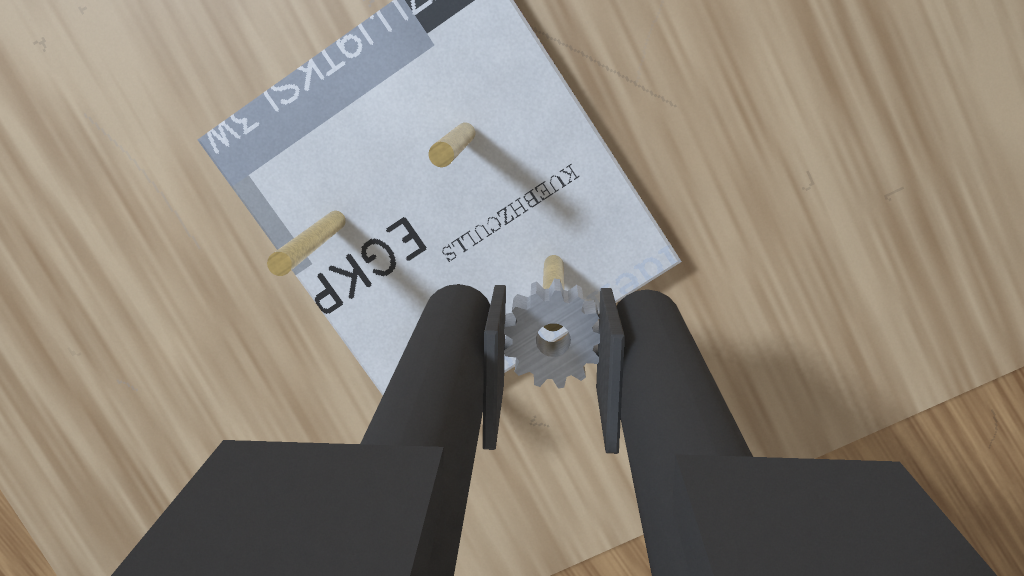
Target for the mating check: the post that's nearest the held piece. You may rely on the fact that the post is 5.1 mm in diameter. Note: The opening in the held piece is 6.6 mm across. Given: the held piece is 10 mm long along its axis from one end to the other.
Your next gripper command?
It's lined up and straight, so guide it straight on.
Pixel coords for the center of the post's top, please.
[553, 319]
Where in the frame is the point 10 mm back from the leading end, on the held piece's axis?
[553, 339]
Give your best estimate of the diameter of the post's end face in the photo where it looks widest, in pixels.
25
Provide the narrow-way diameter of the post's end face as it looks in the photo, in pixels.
24
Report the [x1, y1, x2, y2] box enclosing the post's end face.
[540, 307, 565, 331]
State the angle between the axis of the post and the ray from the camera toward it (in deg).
15
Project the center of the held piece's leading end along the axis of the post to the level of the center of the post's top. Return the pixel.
[553, 319]
